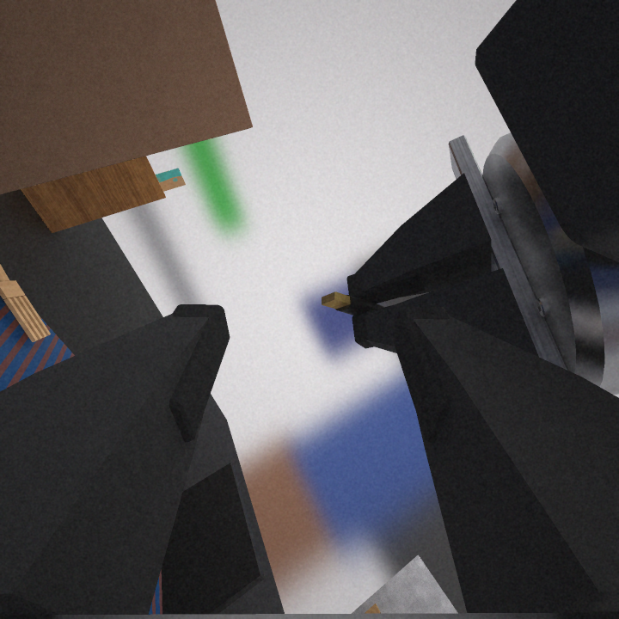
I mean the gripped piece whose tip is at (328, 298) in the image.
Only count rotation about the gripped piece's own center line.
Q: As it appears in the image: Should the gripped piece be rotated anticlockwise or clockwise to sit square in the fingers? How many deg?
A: anticlockwise, 7 degrees
